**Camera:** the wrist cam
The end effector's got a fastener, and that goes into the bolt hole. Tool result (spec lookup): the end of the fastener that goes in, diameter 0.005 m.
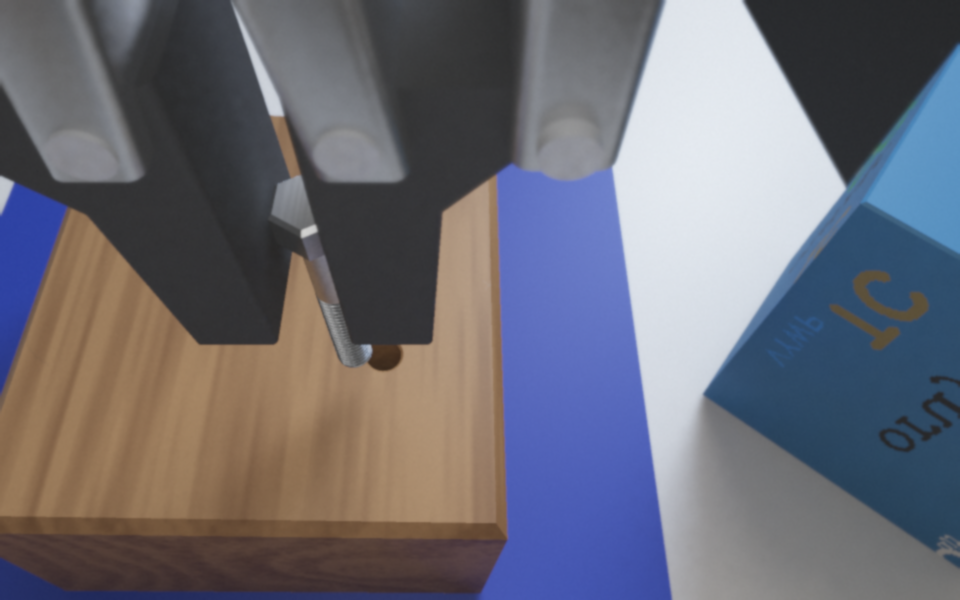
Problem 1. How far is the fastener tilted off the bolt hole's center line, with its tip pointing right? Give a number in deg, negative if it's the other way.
5.2
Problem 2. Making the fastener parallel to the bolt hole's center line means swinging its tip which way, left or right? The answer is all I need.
left
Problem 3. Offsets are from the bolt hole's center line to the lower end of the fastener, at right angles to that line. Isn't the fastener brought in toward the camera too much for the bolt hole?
Yes
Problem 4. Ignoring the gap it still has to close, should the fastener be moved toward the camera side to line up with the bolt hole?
No
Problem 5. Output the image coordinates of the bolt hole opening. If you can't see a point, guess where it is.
[383, 354]
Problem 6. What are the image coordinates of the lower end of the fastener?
[354, 353]
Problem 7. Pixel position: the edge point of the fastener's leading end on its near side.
[355, 368]
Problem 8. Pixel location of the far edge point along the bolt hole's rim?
[382, 338]
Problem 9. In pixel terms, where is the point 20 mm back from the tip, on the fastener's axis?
[331, 278]
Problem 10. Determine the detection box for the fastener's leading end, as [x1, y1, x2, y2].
[337, 338, 371, 368]
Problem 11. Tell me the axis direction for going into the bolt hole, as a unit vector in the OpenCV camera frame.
[-0.09, 0.53, 0.85]
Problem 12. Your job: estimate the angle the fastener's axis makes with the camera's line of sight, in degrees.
28.2
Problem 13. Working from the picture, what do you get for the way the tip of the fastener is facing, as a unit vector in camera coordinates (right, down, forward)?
[0.00, 0.52, 0.85]
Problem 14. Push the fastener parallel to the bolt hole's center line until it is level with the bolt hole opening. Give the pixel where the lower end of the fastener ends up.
[357, 379]
